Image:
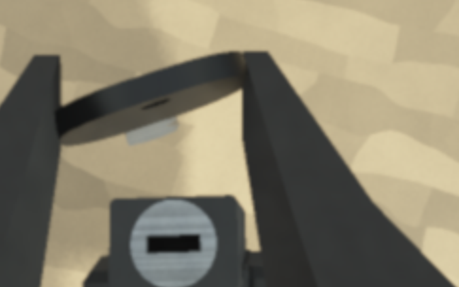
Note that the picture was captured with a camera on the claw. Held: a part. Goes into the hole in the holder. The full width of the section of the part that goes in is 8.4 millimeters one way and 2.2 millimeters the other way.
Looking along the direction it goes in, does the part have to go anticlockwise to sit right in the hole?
No
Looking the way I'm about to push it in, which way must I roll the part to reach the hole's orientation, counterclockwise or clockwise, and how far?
Clockwise, 17°.
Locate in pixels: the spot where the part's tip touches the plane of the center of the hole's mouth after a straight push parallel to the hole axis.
(163, 144)
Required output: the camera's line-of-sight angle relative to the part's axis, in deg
6
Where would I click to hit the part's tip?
(152, 132)
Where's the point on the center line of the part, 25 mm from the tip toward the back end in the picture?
(152, 113)
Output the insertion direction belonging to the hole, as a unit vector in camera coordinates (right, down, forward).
[0.05, 0.30, 0.95]
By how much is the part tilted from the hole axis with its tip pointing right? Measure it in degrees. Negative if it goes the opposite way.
-7
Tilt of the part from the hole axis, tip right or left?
left
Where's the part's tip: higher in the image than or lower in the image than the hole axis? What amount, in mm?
16.4 mm higher
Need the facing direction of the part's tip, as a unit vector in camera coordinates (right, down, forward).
[-0.07, 0.28, 0.96]
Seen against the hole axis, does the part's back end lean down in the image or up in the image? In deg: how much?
1 degree down
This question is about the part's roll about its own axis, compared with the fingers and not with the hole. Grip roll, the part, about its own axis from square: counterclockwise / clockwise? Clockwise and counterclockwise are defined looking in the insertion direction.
counterclockwise
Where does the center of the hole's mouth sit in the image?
(173, 243)
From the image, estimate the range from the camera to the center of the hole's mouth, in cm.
21.5 cm
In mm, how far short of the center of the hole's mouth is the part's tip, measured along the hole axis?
Can't tell exactly when looking along the axis: probably 7 to 29 mm. A look from the side would settle it.
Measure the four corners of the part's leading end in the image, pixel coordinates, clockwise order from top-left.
(142, 128), (157, 123), (162, 136), (146, 142)
